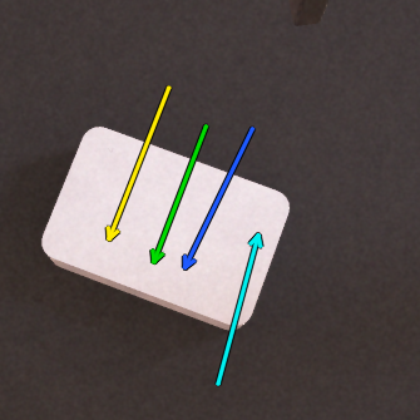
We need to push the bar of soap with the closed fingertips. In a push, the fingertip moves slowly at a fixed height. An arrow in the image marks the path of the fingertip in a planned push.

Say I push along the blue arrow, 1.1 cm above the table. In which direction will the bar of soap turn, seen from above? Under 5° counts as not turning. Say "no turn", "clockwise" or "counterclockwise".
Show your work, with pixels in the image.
The push goes from (252, 128) to (185, 267).
In the image, it goes mostly down.
The center of mass is at (165, 230).
The push's line passes right of the center of mass.
Pushing down, right of the center of mass, turns it clockwise.
Answer: clockwise
